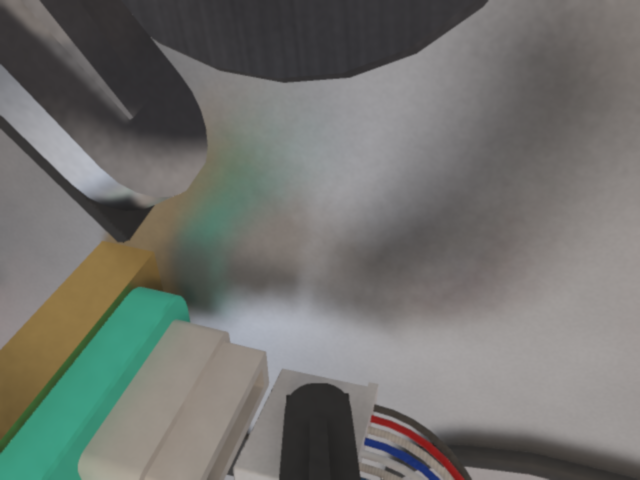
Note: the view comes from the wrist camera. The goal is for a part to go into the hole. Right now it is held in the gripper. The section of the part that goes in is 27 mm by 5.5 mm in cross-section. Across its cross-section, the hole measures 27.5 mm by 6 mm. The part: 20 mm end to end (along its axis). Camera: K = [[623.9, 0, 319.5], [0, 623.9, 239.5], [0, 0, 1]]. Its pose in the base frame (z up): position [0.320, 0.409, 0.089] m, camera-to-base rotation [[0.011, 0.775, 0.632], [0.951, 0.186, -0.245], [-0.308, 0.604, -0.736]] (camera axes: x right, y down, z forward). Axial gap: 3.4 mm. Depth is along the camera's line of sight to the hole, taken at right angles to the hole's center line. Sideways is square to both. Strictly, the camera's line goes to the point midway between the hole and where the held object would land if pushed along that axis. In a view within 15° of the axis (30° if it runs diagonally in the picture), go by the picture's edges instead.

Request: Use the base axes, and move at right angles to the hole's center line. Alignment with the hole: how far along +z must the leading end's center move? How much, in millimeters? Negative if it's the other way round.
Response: 3.6

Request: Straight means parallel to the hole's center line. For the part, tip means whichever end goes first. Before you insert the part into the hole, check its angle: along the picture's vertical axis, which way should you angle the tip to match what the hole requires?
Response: Up

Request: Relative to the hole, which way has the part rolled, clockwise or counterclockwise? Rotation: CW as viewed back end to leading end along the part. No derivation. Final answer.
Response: clockwise

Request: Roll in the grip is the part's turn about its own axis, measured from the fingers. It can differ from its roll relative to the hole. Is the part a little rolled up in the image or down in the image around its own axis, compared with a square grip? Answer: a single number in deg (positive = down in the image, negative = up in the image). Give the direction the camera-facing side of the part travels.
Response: -9

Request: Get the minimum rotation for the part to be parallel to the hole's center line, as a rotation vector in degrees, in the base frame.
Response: [2, 0, 0]

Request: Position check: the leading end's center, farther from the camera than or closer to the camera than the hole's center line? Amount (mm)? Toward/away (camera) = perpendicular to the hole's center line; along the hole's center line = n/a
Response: farther, 2.4 mm

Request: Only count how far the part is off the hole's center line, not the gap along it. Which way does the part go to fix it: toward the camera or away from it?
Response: Toward the camera, 2.4 mm.

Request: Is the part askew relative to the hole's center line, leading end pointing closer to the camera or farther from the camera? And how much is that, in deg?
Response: closer, 1°

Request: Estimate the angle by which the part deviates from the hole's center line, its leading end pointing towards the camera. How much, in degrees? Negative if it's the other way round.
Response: 1

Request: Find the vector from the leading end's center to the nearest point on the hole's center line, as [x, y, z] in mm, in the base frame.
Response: [-0.6, 0.0, 3.6]

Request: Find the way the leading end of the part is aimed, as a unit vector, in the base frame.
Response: [0.00, -1.00, 0.04]

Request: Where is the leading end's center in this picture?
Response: (259, 423)

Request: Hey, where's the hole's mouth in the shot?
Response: (236, 432)

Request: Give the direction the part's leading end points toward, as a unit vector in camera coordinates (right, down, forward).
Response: [-0.96, -0.16, 0.22]

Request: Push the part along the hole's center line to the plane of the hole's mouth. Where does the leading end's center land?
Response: (243, 418)

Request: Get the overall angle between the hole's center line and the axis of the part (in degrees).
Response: 2°

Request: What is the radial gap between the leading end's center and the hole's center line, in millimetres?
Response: 3.7 mm
